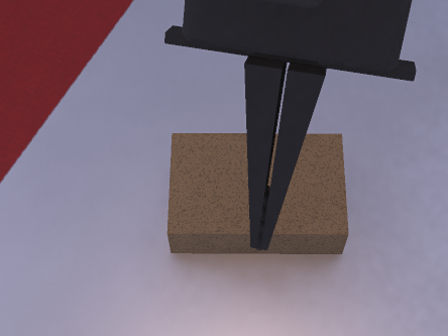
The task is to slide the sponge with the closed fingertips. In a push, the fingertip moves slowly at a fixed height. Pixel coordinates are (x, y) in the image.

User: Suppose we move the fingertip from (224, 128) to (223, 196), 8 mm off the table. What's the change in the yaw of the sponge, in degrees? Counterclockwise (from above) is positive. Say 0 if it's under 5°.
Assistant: 25

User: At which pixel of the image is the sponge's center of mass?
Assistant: (256, 193)

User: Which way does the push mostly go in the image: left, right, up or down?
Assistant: down
